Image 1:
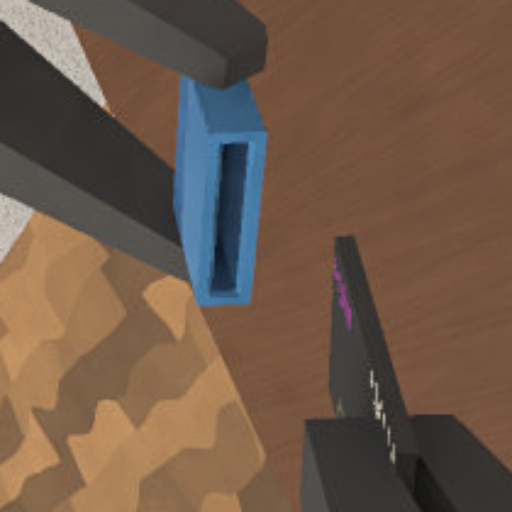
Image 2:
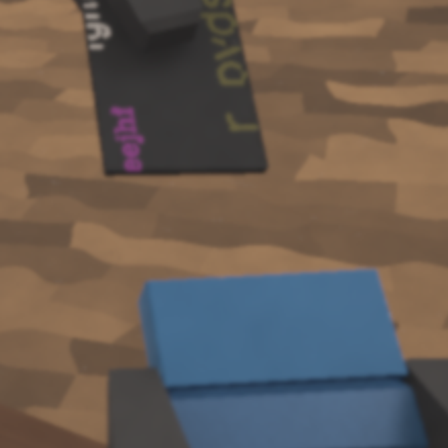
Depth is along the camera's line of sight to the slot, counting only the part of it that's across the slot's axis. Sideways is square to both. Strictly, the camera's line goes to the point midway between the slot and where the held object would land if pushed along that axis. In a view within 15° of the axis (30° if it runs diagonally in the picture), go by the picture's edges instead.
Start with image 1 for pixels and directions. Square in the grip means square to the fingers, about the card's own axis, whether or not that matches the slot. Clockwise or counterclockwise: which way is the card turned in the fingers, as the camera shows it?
counterclockwise

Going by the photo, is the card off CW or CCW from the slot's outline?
It's off 4° CCW.

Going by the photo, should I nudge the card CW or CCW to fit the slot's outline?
Nudge it 4° CW.

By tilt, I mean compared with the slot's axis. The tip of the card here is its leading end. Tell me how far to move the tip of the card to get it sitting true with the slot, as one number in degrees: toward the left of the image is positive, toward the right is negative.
4°

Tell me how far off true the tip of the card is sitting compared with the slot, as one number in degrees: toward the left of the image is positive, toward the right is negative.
-4°

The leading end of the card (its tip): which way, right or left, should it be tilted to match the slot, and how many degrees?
Left, 4°

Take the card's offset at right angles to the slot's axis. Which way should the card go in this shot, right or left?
It should go left.

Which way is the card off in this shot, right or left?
It's off to the right.

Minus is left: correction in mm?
-9.3 mm
